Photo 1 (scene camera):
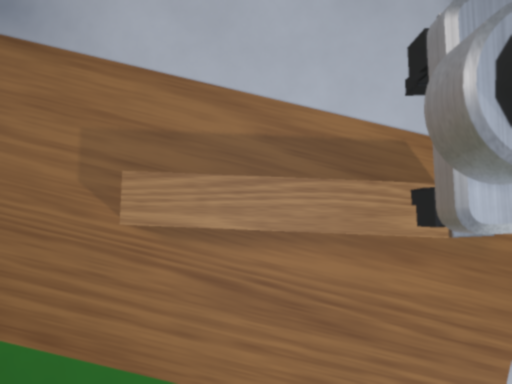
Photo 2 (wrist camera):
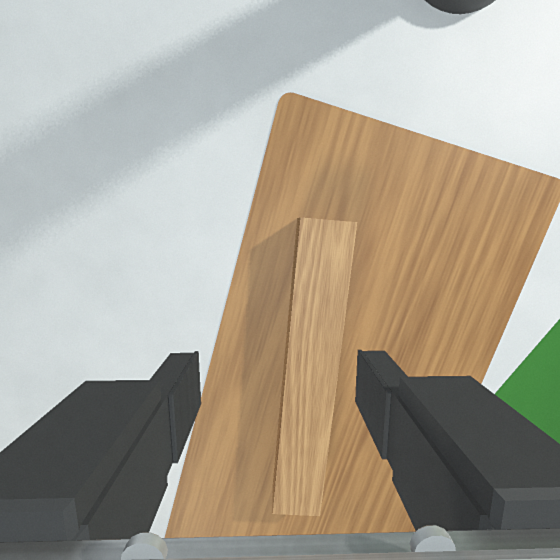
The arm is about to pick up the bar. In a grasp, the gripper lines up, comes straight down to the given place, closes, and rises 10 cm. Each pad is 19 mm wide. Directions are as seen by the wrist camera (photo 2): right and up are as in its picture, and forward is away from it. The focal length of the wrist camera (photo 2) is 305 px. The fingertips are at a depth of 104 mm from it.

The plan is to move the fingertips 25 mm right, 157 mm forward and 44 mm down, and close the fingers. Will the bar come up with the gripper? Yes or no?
Yes

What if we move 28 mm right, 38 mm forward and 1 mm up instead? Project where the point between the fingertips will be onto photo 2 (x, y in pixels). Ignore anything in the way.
(338, 348)

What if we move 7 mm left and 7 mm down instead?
(258, 398)

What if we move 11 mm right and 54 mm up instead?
(310, 218)

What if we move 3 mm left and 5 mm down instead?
(269, 390)

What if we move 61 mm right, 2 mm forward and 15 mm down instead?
(456, 419)

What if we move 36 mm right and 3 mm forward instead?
(381, 374)

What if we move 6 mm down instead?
(278, 395)
